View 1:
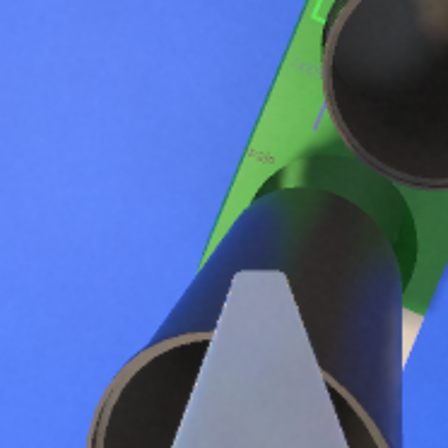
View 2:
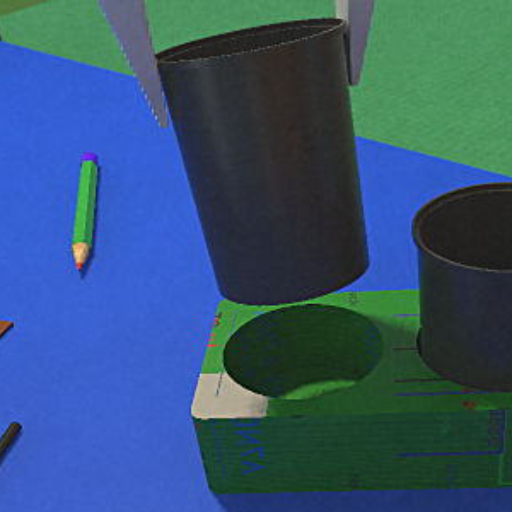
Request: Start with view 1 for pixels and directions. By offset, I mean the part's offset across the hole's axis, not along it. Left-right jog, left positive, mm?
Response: -6.6 mm

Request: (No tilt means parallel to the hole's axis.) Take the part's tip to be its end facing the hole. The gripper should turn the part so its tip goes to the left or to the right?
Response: So the tip goes to the left.

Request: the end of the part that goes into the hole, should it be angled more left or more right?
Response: left

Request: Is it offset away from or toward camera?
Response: Toward
